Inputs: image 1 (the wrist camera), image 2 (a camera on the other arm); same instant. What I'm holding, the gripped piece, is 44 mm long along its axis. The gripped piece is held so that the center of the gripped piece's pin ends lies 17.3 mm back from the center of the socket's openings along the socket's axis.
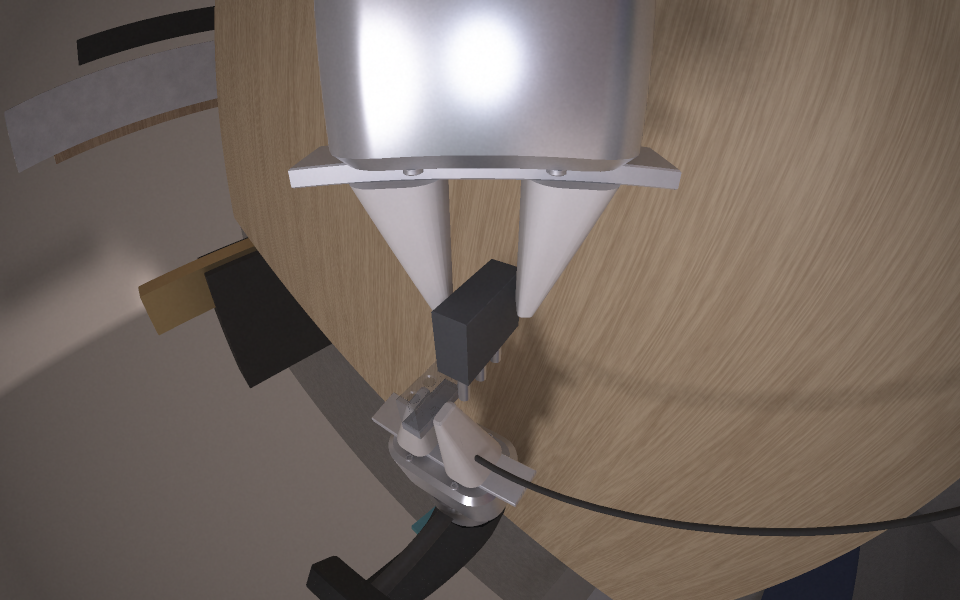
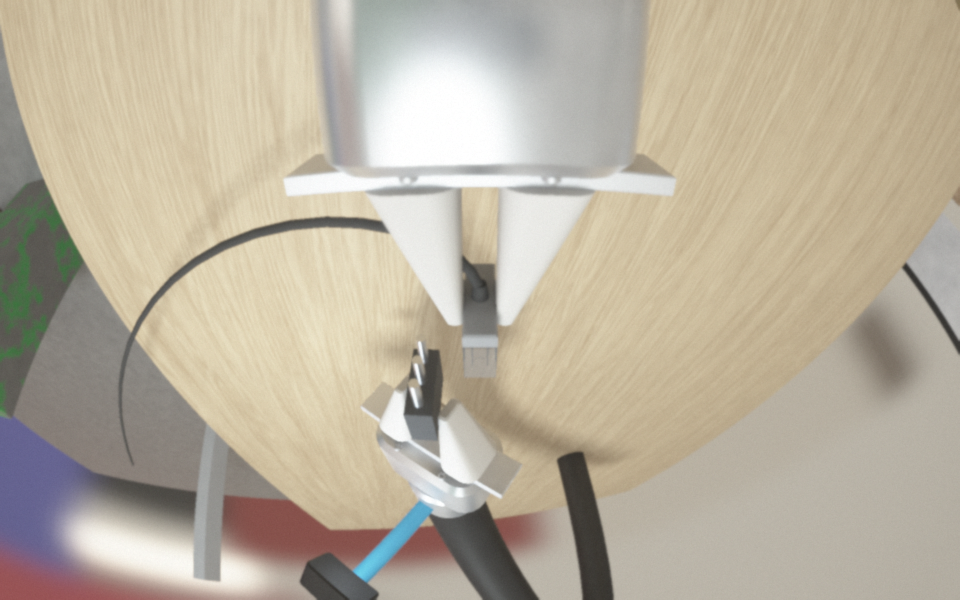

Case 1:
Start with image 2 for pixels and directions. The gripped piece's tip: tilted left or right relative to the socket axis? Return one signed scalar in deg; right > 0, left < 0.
0
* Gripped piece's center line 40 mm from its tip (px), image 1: (480, 298)
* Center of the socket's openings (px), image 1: (429, 380)
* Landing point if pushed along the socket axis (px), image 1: (480, 402)
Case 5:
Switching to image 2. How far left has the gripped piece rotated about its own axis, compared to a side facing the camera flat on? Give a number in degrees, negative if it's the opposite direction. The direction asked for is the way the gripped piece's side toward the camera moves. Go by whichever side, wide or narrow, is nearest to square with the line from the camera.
17
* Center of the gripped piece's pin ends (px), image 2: (417, 359)
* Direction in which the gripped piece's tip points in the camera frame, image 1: [0.00, 0.80, 0.60]
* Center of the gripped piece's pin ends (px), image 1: (480, 377)
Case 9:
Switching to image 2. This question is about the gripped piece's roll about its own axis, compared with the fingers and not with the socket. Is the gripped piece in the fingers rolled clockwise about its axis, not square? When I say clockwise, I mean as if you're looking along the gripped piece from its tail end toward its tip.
Yes
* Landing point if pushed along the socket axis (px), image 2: (411, 334)
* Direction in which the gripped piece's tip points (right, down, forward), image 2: [0.00, -0.69, -0.72]
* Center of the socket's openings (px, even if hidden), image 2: (480, 339)
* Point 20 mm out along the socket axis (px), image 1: (425, 350)
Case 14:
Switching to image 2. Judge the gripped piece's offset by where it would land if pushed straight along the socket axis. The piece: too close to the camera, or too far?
Too far
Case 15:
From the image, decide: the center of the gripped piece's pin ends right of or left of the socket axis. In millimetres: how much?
Left, 26.3 mm
